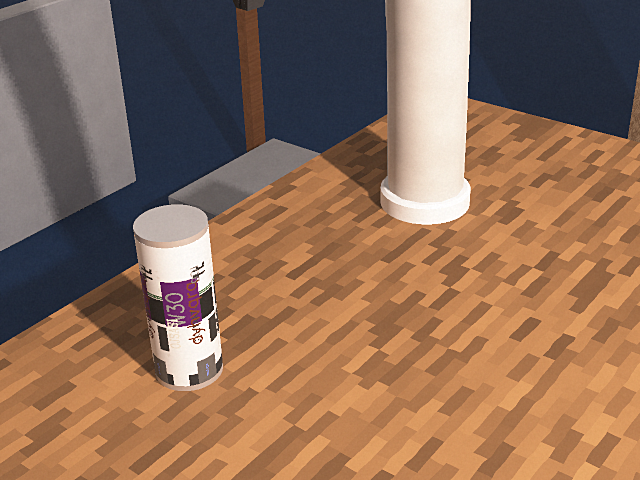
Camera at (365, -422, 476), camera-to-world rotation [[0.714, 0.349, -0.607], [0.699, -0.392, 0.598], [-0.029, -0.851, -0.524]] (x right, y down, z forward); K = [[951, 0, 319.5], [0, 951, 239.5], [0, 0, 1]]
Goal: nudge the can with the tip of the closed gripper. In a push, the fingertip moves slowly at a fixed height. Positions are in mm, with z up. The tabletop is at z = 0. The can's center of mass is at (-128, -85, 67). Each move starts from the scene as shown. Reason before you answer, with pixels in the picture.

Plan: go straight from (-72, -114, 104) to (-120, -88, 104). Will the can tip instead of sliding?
Center of mass: (180, 299)
Path: (192, 305) to (178, 263)
The push is 104 mm up, and the edge of the base is 26 mm past the center of mass.
Tipping takes table friction over about 0.2, and most tables have more.
Answer: Yes

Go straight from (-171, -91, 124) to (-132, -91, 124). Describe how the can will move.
Center of mass: (180, 299)
Path: (130, 218) to (162, 236)
The push is 124 mm up, and the edge of the base is 26 mm past the center of mass.
Tipping takes table friction over about 0.2, and most tables have more.
Answer: It starts to tip over.
